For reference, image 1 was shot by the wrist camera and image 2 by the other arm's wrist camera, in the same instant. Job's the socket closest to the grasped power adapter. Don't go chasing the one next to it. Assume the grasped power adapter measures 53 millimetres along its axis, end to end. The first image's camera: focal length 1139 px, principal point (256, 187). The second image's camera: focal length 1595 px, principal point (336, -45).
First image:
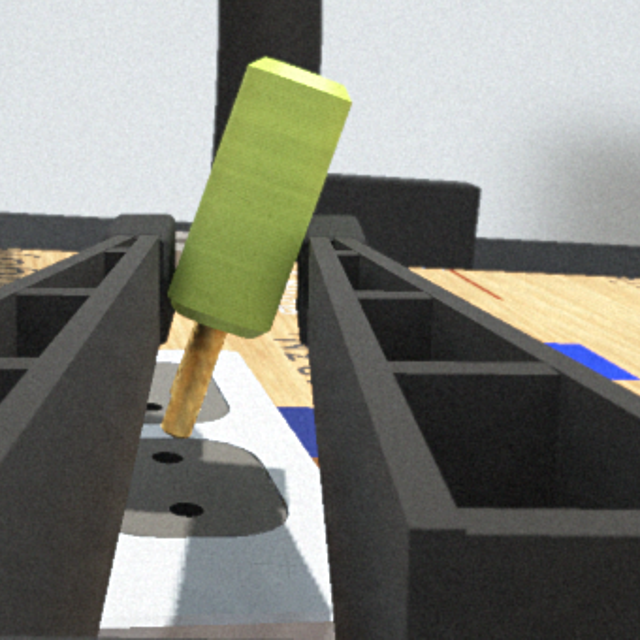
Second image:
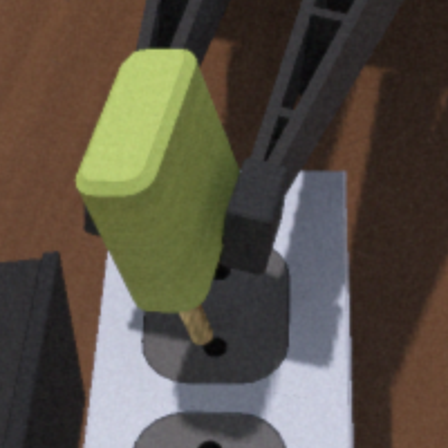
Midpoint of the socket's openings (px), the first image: (176, 482)
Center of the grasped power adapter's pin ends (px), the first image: (178, 415)
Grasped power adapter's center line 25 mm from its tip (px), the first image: (235, 256)
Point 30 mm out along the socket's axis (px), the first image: (193, 279)
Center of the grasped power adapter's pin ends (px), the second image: (215, 296)
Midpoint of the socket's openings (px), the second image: (217, 308)
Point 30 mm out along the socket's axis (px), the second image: (216, 208)
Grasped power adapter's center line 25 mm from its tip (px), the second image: (179, 214)
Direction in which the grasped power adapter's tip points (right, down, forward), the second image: [0.22, 0.74, 0.63]
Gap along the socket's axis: 8.7 mm
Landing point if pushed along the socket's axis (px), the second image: (215, 323)
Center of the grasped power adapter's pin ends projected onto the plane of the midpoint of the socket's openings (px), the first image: (173, 472)

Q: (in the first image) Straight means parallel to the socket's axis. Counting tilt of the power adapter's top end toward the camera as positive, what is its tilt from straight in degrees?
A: -3°

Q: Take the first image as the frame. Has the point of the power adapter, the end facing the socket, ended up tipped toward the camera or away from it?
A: Toward the camera

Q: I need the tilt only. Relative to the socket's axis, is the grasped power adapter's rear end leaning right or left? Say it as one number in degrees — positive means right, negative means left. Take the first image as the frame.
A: 15

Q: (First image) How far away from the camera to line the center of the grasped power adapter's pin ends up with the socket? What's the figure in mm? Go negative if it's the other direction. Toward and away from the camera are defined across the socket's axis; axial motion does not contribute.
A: -3.8

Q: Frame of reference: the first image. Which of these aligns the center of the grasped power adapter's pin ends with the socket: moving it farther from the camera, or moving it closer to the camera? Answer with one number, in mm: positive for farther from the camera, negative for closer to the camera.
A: -3.8

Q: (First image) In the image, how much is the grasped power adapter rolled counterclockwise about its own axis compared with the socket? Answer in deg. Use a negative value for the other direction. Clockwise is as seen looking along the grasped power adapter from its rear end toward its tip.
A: -12

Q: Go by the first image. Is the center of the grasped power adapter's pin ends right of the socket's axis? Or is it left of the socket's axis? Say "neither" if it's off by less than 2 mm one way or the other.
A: neither
